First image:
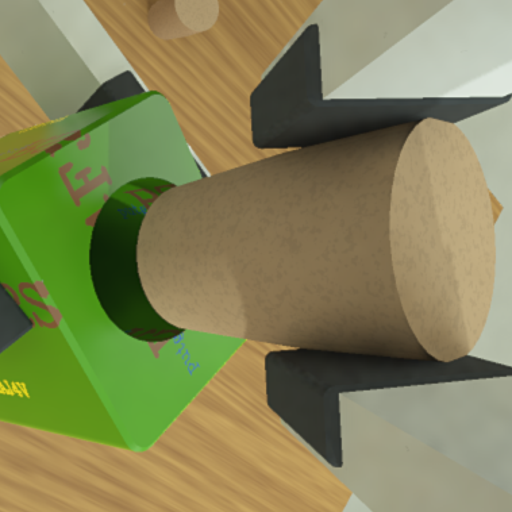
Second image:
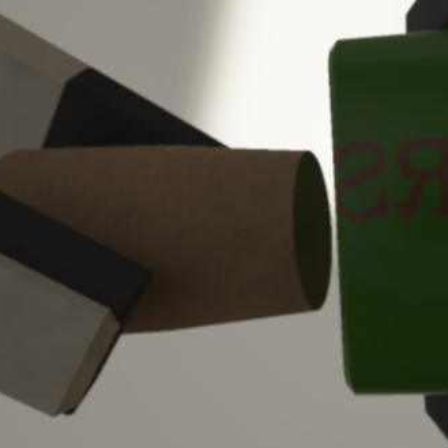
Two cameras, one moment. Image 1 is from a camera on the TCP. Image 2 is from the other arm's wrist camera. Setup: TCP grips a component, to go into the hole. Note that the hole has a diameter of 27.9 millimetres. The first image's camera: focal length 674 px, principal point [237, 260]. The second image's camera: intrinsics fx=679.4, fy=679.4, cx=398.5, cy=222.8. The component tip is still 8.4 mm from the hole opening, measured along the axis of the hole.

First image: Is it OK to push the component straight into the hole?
Yes. It's lined up and straight, so slide it straight in.

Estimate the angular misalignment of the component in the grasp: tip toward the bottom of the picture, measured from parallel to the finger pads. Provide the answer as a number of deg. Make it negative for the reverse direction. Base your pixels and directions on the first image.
0.7
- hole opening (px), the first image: [157, 259]
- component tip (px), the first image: [192, 257]
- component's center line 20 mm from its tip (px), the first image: [292, 250]
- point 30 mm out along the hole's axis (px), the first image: [301, 251]
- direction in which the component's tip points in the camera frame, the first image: [-0.75, 0.05, 0.66]
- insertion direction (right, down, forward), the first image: [-0.75, 0.04, 0.66]
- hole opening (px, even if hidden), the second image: [372, 227]
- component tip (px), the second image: [314, 230]
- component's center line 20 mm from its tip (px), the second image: [182, 237]
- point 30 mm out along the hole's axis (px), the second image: [172, 236]
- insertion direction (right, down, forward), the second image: [0.99, -0.05, -0.13]
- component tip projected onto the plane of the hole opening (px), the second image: [372, 227]
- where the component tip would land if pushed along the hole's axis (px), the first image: [157, 259]

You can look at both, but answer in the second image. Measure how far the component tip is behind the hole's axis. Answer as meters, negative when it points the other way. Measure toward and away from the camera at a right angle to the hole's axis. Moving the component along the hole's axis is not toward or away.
0.0000
